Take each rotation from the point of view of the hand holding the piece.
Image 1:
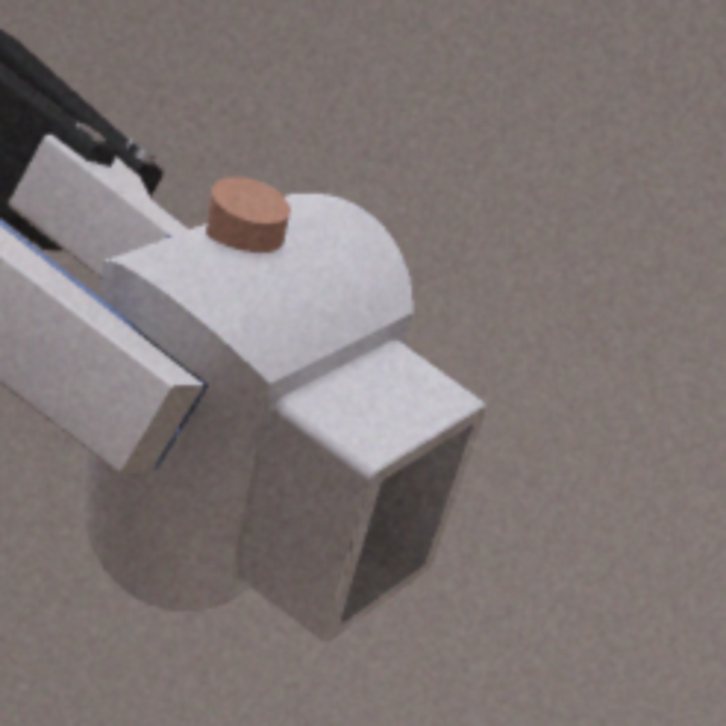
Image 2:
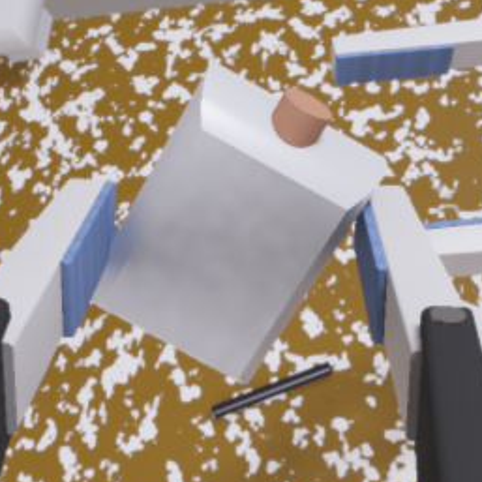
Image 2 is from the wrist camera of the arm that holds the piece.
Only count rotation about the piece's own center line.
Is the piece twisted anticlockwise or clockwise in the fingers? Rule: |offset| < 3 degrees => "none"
clockwise

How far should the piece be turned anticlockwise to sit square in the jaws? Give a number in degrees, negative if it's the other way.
28
